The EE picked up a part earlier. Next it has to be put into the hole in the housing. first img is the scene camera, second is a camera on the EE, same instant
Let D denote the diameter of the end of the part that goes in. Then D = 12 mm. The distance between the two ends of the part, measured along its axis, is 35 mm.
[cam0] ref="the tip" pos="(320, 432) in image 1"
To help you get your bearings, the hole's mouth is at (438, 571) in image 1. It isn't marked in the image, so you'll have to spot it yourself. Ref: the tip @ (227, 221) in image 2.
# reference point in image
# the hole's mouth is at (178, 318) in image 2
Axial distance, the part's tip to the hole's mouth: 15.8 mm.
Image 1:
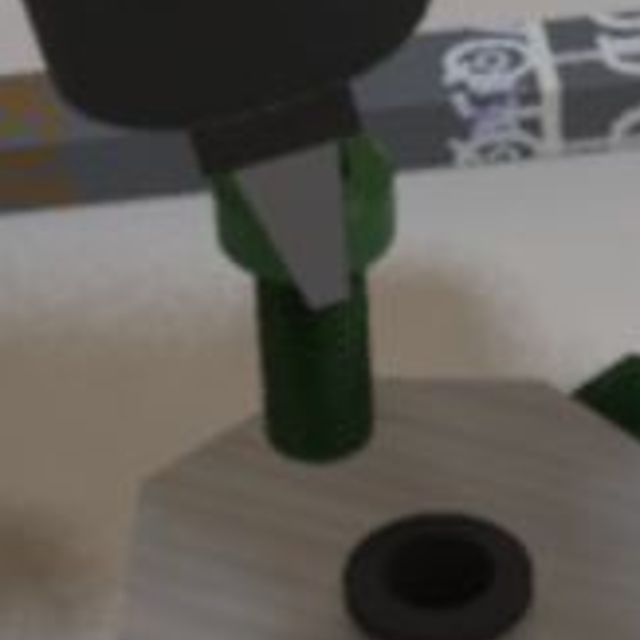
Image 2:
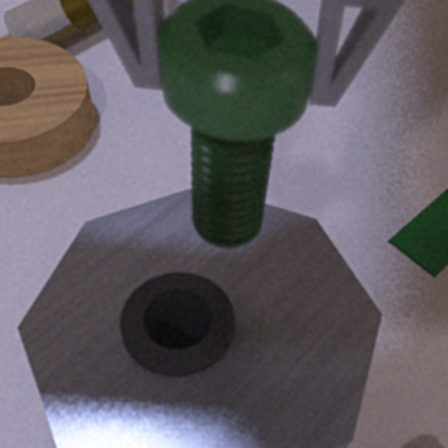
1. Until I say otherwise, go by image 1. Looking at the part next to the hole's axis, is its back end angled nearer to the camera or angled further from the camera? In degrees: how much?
1 degree further
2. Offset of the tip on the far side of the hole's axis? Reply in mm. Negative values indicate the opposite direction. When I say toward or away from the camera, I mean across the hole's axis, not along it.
6
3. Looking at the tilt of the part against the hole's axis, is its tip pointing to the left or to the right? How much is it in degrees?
0 degrees
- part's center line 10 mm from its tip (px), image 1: (315, 359)
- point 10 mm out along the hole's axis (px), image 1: (435, 502)
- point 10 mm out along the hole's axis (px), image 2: (175, 289)
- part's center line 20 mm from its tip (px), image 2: (233, 131)
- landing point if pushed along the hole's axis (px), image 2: (225, 273)
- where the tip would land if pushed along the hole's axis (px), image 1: (327, 543)
